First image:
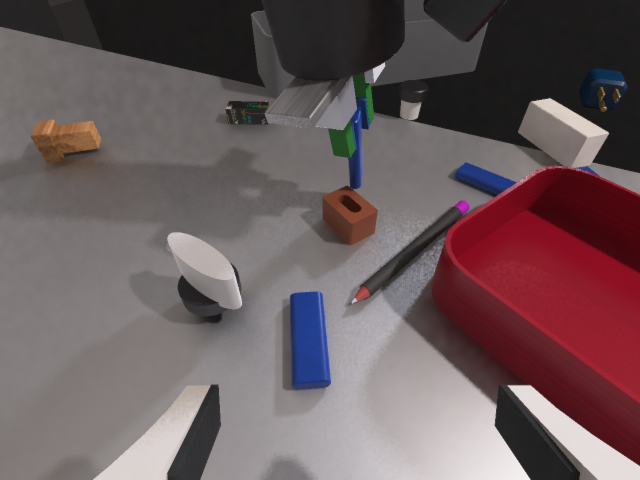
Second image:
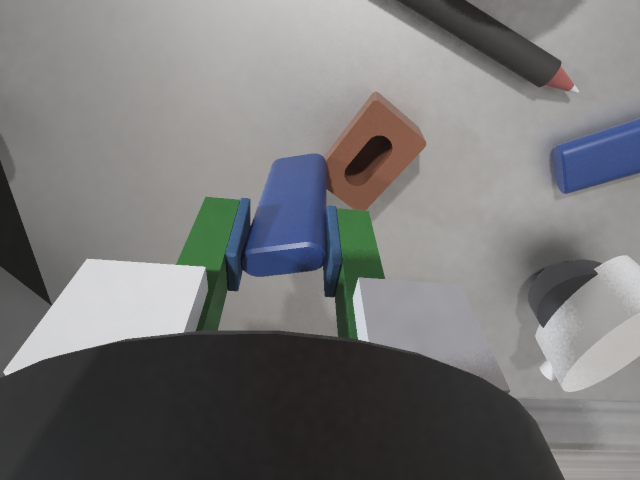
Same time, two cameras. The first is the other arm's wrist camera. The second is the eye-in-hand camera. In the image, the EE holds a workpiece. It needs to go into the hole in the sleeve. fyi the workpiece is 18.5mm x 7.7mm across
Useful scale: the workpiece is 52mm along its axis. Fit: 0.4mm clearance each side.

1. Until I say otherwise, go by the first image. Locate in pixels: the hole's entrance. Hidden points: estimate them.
(349, 203)
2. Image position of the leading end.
(356, 180)
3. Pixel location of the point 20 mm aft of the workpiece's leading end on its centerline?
(355, 156)
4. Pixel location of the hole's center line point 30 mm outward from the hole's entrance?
(352, 164)
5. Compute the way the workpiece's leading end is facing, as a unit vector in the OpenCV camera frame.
[0.11, 0.63, 0.77]
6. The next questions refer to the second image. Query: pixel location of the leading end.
(298, 166)
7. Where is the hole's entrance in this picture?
(367, 161)
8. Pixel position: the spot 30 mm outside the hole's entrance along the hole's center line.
(365, 198)
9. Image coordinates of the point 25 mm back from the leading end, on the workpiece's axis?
(292, 201)
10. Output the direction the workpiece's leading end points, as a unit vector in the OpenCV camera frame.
[0.02, -0.57, 0.82]
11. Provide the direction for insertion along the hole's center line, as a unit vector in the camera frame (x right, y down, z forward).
[0.14, -0.50, 0.85]
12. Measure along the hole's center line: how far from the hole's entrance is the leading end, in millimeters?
2.2 mm
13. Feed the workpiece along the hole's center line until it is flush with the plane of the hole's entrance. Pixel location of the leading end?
(300, 164)
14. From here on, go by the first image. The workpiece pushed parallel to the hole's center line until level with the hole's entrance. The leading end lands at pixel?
(356, 183)
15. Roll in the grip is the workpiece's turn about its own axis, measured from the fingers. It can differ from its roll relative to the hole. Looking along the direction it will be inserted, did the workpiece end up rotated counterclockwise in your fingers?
Yes
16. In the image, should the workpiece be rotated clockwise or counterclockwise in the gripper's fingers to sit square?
clockwise
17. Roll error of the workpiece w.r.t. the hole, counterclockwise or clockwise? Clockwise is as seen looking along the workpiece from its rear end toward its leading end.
clockwise
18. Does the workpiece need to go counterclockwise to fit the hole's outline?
Yes
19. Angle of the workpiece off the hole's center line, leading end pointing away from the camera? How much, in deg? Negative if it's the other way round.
6
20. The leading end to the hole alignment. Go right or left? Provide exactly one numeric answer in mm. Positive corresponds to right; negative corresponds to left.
-3.4
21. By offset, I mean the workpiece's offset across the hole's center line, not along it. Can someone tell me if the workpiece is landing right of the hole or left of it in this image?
It's landing right of it.
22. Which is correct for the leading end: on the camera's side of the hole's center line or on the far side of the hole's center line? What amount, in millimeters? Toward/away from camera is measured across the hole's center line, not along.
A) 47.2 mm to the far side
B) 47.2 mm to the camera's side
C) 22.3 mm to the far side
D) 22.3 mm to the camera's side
C
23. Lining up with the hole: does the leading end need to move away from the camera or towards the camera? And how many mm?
towards, 22.3 mm
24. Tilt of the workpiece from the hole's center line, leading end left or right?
right
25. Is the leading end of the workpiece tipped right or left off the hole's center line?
right
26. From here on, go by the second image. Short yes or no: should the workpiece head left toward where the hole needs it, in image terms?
No
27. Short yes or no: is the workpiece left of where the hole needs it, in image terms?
Yes
